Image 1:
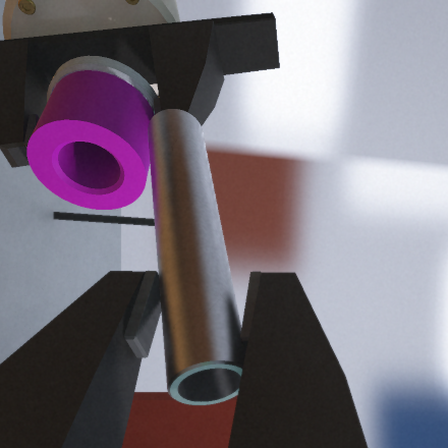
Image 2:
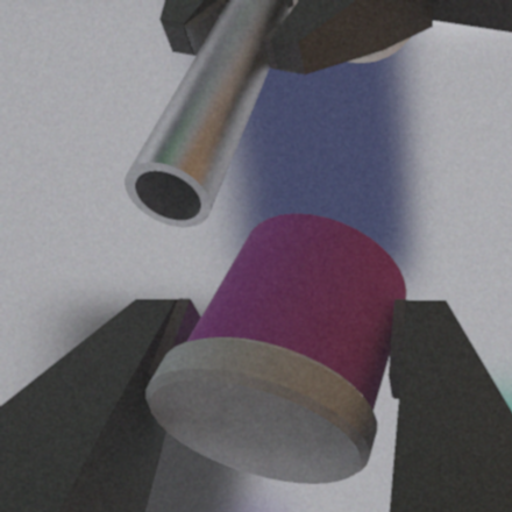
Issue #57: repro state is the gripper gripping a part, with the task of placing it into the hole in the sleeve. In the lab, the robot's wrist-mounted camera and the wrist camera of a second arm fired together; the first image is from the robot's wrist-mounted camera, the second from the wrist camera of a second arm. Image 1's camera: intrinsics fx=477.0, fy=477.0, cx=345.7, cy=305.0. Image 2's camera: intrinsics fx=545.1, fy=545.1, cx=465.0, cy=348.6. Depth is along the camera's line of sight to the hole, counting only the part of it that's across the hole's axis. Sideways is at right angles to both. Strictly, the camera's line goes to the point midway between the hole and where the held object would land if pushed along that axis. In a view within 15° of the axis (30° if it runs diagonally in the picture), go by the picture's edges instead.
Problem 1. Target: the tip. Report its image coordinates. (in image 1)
(175, 133)

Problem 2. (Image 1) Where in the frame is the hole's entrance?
(89, 168)

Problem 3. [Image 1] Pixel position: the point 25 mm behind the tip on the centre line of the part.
(183, 189)

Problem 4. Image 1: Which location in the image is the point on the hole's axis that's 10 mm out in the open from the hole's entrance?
(81, 190)

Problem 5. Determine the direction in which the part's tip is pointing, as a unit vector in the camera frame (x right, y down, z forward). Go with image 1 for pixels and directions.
[-0.28, -0.76, 0.58]

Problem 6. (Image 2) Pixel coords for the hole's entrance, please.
(326, 279)

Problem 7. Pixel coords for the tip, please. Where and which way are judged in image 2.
(168, 196)

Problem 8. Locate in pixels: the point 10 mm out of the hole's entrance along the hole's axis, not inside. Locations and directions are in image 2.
(341, 244)

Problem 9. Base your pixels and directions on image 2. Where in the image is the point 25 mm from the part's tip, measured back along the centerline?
(205, 121)

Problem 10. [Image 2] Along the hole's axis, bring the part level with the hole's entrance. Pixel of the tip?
(158, 210)

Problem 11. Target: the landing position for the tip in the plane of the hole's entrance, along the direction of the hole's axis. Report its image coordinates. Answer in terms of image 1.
(177, 125)

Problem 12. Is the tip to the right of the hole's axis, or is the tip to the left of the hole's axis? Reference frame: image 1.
right

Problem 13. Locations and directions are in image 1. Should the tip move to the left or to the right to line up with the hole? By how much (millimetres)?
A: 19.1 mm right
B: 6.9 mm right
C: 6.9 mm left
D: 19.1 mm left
D

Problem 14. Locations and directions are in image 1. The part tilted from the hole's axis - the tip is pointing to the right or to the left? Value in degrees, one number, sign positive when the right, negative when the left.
-8

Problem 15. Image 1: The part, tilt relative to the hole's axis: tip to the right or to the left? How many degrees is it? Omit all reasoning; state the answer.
8° left

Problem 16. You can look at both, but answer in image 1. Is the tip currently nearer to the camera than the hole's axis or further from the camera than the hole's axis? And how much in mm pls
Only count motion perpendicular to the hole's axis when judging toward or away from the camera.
24.7 mm nearer

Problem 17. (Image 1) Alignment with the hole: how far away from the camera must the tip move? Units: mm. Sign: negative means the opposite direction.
24.7

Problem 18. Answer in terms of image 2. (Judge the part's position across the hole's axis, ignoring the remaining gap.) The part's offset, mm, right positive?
-30.6 mm

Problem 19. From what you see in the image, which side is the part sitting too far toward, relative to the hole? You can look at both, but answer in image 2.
The left
